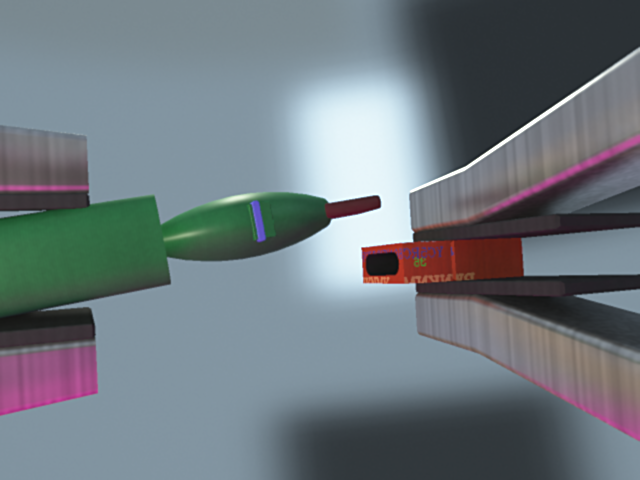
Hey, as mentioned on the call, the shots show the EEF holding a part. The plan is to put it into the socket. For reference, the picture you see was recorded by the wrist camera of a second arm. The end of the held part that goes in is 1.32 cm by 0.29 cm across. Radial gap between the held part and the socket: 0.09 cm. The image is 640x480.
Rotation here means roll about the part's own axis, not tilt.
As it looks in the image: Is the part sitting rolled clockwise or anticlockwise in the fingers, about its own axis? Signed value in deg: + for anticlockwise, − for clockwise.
5

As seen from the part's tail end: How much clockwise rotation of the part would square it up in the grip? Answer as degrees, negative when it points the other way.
5

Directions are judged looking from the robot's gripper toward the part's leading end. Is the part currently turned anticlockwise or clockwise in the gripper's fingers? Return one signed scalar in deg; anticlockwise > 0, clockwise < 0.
5
